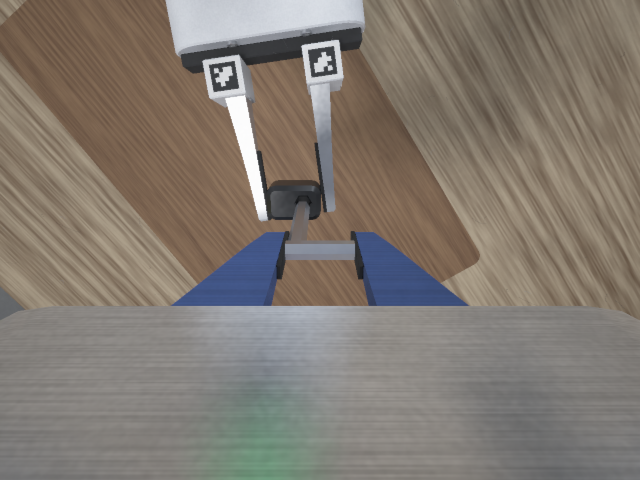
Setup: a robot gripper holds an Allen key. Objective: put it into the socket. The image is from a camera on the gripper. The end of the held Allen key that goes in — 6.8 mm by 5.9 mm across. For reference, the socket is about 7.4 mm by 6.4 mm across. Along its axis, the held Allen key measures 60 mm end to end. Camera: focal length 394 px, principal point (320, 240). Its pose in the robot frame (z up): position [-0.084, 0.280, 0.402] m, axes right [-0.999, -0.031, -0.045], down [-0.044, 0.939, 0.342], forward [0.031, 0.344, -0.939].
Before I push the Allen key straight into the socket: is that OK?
Yes. It's lined up and straight, so push it straight in.
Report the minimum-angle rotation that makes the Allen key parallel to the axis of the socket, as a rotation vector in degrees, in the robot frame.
[0, 0, 0]
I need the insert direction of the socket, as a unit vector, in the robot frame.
[0.04, 0.01, -1.00]
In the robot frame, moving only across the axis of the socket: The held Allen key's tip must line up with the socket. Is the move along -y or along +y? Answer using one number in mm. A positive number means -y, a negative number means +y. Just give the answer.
0.0
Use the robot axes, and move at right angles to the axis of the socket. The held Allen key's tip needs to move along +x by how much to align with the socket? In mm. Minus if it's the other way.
0.0
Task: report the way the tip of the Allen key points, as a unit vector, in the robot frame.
[0.04, 0.01, -1.00]
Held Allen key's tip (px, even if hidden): (302, 207)
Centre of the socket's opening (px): (303, 203)
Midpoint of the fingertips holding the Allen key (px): (320, 236)
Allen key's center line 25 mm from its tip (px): (300, 222)
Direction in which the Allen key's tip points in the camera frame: [0.00, -0.34, 0.94]
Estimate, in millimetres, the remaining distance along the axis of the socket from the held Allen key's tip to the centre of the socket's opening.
Hard to tell from nearly end-on: about 0 to 13 mm. A side view would settle it.
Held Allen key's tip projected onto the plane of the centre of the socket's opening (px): (303, 203)
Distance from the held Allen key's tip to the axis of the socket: 0.0 mm
